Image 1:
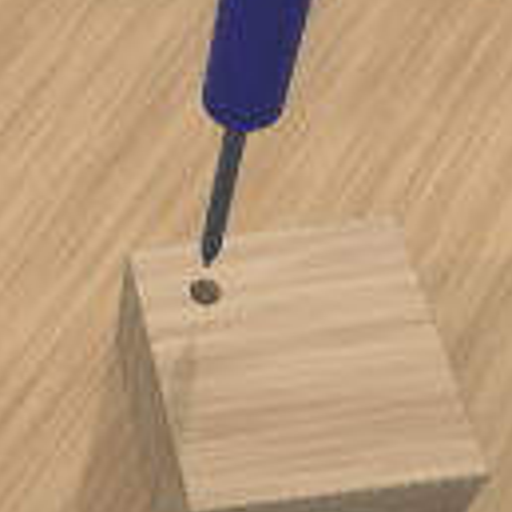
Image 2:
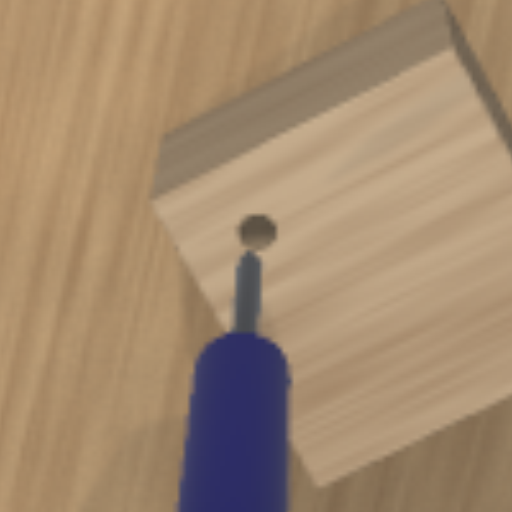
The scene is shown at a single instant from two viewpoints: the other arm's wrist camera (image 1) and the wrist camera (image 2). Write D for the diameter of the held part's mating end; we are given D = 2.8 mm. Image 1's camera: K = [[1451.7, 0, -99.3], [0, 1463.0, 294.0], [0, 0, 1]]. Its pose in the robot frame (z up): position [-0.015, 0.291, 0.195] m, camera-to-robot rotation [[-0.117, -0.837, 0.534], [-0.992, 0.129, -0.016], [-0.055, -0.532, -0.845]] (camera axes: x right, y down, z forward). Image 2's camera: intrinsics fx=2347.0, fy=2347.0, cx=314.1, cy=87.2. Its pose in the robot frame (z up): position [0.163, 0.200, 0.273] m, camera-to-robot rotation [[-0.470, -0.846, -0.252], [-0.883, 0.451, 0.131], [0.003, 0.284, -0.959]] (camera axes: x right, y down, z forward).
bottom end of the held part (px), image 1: [206, 266]
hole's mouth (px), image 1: [205, 292]
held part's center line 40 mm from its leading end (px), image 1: [250, 65]
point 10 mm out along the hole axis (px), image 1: [214, 251]
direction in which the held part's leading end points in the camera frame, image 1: [0.06, 0.53, 0.84]
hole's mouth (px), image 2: [257, 232]
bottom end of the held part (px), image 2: [250, 251]
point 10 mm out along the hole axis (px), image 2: [255, 263]
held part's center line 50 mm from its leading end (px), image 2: [236, 448]
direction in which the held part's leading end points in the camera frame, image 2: [0.00, -0.28, 0.96]
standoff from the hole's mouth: 6.1 mm
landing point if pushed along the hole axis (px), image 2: [251, 232]
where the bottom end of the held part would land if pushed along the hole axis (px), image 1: [201, 290]

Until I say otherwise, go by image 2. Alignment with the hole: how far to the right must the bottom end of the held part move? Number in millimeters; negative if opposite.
0.6

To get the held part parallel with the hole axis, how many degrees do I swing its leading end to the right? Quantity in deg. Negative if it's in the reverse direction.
0

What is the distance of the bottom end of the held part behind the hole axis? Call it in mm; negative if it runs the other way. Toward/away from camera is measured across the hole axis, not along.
0.0
